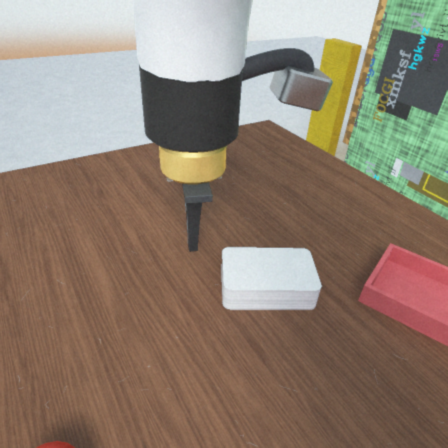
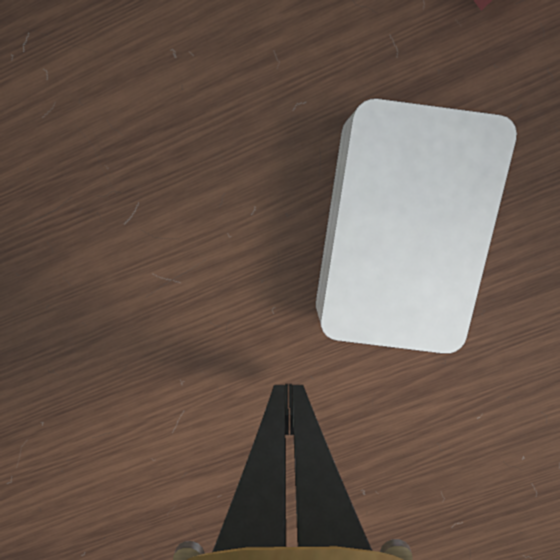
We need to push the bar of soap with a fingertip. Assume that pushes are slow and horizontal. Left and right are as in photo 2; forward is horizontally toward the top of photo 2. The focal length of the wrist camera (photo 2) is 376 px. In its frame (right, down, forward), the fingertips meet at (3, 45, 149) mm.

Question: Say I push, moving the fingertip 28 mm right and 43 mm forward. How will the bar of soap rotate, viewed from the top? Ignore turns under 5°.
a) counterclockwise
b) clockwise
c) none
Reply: c
